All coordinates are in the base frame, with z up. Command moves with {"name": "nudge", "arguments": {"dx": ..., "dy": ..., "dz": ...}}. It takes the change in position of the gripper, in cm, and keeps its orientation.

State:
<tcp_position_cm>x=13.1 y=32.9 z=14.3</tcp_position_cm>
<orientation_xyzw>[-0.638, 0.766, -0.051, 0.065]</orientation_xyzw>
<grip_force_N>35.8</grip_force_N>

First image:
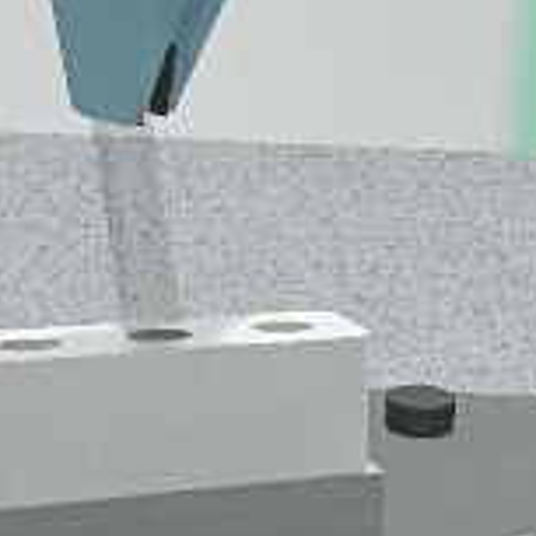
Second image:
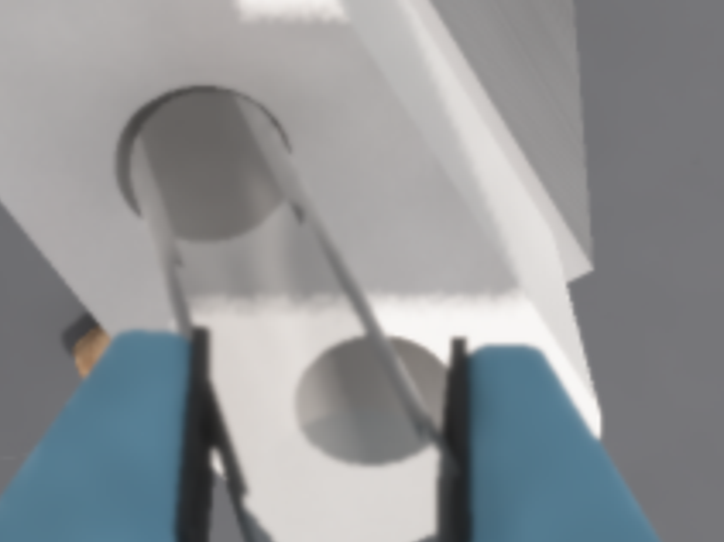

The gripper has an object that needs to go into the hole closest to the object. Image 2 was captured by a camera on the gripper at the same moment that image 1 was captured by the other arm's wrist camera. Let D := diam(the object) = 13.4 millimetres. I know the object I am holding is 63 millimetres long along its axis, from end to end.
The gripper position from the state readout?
x=13.1 y=32.9 z=14.3

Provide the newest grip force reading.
35.8 N
